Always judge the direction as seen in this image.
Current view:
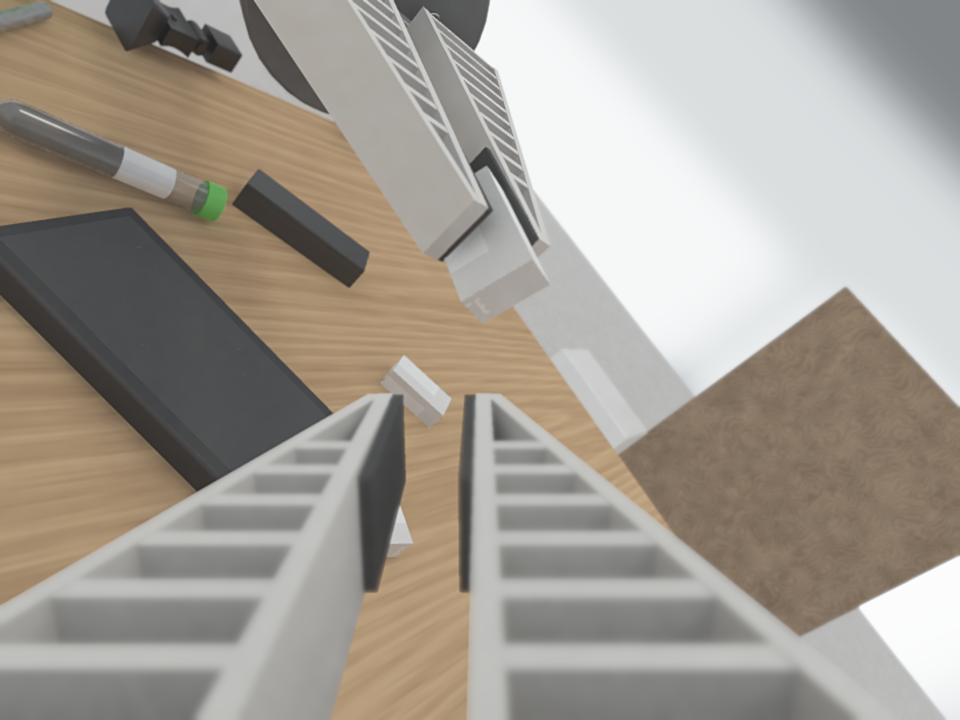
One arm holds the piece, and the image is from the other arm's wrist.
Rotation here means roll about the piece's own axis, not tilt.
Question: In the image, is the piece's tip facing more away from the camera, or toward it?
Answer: Toward
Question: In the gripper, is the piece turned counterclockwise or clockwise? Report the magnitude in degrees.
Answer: 18° clockwise
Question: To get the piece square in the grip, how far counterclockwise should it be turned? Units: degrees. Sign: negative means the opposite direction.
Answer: 18
